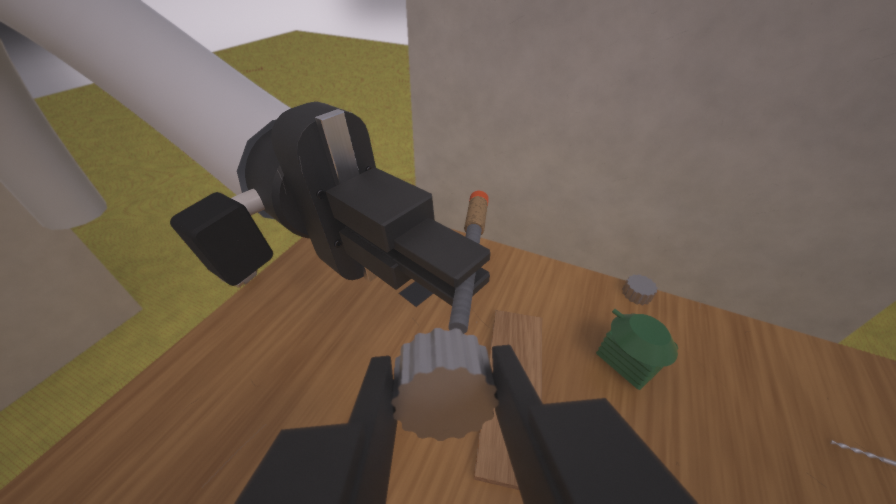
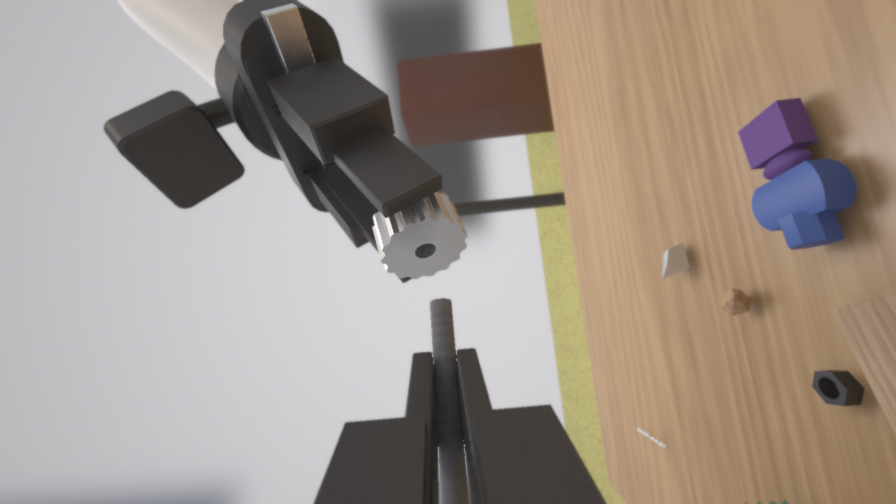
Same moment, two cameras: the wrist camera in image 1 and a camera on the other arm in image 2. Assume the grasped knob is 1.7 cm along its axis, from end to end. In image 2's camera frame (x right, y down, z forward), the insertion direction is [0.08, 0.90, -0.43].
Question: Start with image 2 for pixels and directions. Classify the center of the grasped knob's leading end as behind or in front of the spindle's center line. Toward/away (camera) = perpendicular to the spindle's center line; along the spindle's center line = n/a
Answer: in front

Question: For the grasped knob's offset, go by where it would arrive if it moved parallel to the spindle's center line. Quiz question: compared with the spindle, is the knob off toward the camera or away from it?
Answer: Toward it

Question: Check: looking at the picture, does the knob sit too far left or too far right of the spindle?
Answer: Too far left

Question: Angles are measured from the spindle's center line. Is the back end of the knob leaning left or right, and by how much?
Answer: Left, 13°

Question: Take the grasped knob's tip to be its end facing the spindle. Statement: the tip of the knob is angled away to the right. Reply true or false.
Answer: true

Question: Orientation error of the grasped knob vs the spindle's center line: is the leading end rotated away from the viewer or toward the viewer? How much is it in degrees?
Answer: toward, 14 degrees

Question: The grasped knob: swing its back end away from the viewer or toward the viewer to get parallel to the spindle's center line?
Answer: toward

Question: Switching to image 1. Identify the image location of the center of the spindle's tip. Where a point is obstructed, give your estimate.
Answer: (457, 328)

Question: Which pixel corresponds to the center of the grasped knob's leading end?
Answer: (442, 364)

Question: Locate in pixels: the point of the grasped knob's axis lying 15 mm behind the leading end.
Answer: (445, 401)

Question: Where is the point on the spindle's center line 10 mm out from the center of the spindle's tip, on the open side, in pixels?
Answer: (454, 350)

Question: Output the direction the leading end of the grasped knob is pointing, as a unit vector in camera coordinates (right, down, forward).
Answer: [-0.07, -0.46, 0.88]

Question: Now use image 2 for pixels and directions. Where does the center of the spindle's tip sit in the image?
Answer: (440, 301)

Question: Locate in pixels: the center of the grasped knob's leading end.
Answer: (425, 251)

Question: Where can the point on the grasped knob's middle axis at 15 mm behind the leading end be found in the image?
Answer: (415, 222)

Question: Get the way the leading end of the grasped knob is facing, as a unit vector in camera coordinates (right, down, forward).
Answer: [0.31, 0.73, -0.61]

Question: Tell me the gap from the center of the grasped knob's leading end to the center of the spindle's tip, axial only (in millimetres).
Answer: 18.5 mm

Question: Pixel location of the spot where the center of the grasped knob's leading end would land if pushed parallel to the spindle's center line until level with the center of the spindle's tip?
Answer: (428, 300)

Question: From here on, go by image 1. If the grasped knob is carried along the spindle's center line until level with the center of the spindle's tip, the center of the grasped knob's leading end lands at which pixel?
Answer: (450, 321)
